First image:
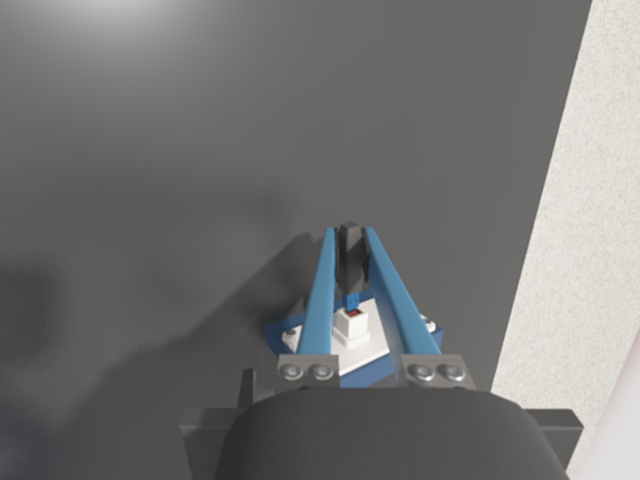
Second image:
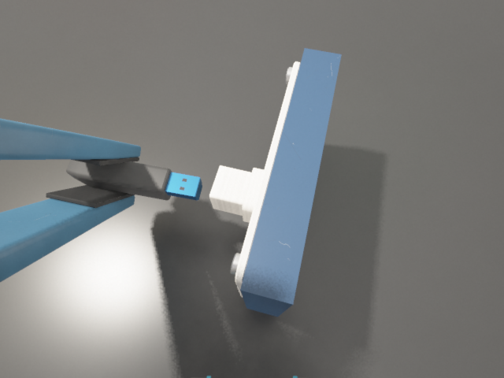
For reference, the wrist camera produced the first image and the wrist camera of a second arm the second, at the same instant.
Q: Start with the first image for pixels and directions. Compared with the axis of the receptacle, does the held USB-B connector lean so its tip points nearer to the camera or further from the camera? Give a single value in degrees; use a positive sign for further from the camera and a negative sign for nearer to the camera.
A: 4
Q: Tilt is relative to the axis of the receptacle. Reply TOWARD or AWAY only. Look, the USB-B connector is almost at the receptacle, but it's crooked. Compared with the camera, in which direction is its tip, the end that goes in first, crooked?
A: AWAY
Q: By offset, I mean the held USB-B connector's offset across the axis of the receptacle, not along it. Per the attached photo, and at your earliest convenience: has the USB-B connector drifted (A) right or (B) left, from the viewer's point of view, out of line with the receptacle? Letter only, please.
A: B
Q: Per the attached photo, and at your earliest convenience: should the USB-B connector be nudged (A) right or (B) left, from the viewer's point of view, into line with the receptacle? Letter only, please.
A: A
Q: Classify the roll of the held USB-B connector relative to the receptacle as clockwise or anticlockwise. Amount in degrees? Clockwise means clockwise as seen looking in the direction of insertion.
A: Unclear from this view: probably between 14 degrees clockwise and 17 degrees anticlockwise. I'd look again from closer, or from another side.
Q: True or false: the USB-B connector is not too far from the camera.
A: True
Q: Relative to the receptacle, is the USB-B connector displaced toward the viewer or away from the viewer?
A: Toward the viewer
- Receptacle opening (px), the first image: (352, 311)
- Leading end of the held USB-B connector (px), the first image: (349, 306)
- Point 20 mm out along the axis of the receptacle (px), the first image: (353, 282)
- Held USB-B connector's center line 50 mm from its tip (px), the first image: (349, 227)
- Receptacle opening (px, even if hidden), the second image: (216, 187)
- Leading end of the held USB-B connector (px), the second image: (199, 190)
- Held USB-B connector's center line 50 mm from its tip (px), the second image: (77, 168)
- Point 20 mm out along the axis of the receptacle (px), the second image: (169, 176)
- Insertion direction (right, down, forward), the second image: [0.97, 0.22, -0.12]
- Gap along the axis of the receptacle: 6 mm
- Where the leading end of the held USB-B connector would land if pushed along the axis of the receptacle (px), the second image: (213, 193)
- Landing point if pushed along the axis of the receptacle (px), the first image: (349, 314)
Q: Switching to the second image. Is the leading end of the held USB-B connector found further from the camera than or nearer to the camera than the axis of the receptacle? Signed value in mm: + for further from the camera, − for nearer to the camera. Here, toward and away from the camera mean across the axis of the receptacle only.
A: -3
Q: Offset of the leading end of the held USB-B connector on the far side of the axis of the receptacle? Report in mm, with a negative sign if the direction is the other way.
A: -3
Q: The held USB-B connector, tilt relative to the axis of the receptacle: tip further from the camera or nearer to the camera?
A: Further
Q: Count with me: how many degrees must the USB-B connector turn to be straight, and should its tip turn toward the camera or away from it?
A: 3 degrees, toward the camera.
